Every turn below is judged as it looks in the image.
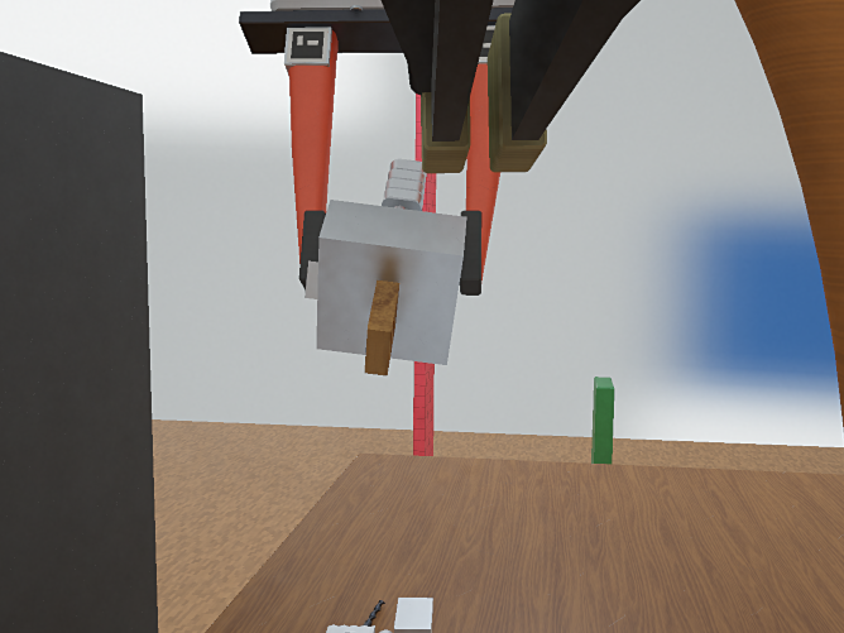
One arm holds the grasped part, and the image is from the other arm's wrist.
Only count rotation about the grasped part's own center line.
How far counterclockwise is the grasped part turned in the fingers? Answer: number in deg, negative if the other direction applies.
-8
